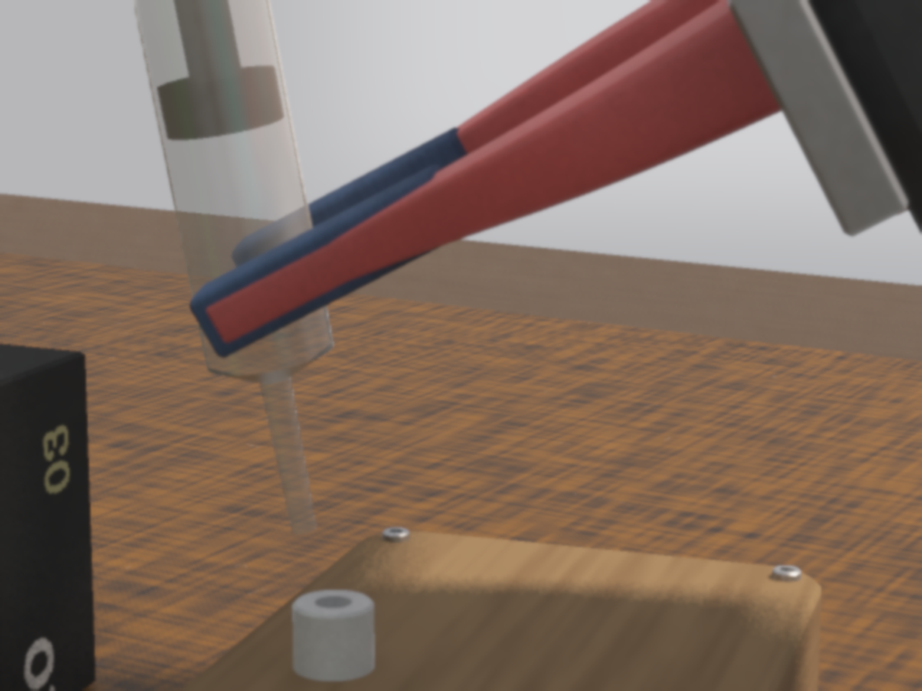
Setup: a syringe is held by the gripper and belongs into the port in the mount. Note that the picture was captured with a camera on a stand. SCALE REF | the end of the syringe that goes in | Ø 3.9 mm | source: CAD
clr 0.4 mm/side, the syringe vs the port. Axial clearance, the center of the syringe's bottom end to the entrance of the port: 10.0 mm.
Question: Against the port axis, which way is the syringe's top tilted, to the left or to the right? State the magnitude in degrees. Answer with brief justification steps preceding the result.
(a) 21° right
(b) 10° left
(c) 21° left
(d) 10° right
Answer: Tip at (304, 529)
50 mm back along its center line: (227, 138)
If it were straight, that would be at (299, 130)
The difference has a component of 71.6 px to the left
At about 8.38 px/mm, that's 71.6 / 8.38 = 8.5 mm
Its top leans asin(8.5 / 50) = 10° that way, so its tip points to the right
Answer: b

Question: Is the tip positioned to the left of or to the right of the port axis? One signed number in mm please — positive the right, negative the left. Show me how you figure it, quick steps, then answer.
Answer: Tip at (304, 529), port at (333, 602)
Gap along the axis ≈ 10.0 mm
Pushed straight in, it lands at (305, 605)
Its miss has a component of 28.3 px to the left
Scale that way ≈ 7.93 px/mm
Offset = 28.3 / 7.93 = 3.6 mm
Answer: -3.6

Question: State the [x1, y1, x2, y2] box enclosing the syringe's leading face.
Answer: [291, 525, 316, 534]

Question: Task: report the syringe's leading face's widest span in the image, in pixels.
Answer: 25

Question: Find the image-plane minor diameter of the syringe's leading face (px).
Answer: 8

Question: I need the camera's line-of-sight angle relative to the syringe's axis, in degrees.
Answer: 72

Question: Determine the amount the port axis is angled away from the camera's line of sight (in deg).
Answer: 71

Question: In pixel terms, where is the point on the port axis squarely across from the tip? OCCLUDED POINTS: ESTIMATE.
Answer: (332, 526)
